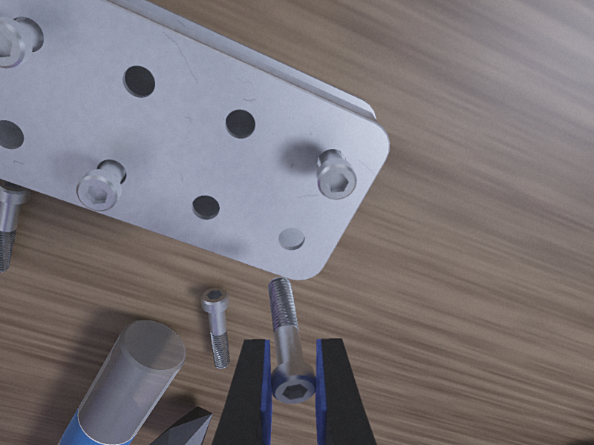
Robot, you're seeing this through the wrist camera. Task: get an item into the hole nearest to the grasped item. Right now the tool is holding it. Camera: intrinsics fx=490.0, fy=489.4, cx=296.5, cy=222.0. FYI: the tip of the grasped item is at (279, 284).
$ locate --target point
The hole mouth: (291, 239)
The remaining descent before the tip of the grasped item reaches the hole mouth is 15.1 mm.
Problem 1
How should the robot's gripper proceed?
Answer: Swing the item's rear end 5 degrees to the left and 6 degrees toward the viewer, pivoting on its tip. Shift the item 3.7 mm to the right and 4.2 mm toward the viewer. Then push it straight in.
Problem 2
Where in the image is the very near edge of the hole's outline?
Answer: (291, 227)
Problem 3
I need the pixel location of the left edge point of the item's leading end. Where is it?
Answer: (268, 286)
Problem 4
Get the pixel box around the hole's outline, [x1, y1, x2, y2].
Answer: [278, 227, 304, 250]
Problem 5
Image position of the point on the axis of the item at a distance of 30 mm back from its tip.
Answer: (293, 385)
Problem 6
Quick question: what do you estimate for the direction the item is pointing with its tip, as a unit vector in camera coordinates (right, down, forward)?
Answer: [-0.13, -0.58, 0.80]
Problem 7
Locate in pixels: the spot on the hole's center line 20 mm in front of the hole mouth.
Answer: (294, 282)
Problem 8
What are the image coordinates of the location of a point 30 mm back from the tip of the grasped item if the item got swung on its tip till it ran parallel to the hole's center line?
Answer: (281, 375)
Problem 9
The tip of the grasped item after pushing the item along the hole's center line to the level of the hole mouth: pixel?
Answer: (278, 252)
